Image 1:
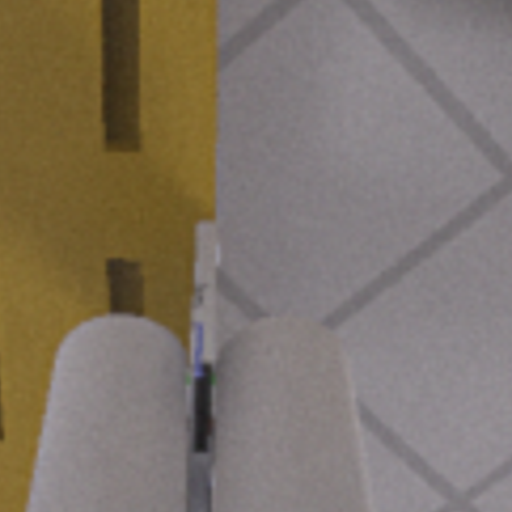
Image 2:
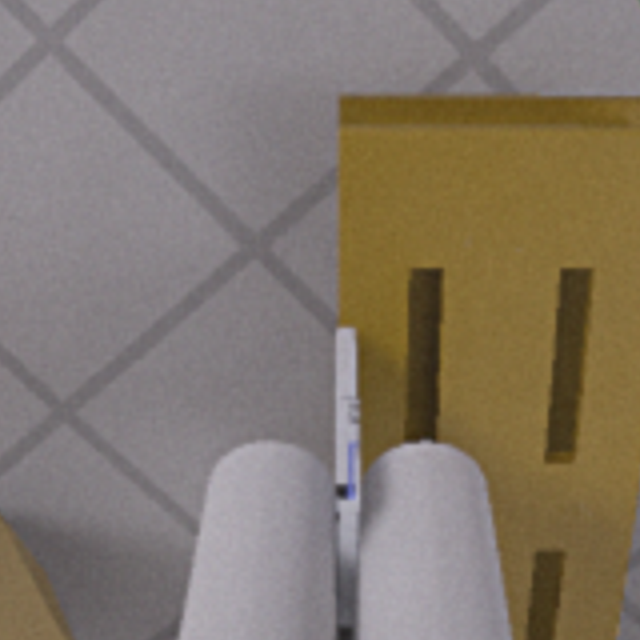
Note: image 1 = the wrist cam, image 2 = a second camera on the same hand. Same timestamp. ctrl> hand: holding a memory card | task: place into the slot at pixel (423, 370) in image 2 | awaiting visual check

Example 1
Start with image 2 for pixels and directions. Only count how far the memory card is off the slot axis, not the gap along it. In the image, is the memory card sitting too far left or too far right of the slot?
Left
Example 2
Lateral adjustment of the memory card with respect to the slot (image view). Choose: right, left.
Right
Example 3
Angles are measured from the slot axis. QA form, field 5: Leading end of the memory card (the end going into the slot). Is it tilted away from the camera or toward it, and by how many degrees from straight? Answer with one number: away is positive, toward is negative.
-3°
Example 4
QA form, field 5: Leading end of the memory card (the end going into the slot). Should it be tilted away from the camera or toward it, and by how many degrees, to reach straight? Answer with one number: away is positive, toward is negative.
3°
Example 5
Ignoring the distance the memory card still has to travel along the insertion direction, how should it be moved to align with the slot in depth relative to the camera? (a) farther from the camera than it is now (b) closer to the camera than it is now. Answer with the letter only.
b
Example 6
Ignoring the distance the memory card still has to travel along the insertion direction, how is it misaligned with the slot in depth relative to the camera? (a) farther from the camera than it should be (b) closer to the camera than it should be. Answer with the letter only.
a
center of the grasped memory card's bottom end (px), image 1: (206, 318)
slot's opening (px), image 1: (126, 356)
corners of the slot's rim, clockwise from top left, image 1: (106, 258), (142, 259), (145, 445), (112, 444)
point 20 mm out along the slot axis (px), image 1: (115, 463)
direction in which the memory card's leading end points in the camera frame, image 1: [0.05, -0.25, 0.97]
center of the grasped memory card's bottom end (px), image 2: (344, 417)
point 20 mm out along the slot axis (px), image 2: (433, 462)
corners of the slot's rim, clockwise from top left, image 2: (409, 267), (445, 267), (436, 465), (403, 465)
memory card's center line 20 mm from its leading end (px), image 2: (346, 521)
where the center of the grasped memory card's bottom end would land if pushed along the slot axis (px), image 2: (344, 414)
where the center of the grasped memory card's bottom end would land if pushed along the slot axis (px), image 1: (206, 314)
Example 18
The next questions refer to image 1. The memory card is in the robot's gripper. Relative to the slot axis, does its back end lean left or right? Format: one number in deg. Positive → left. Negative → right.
1
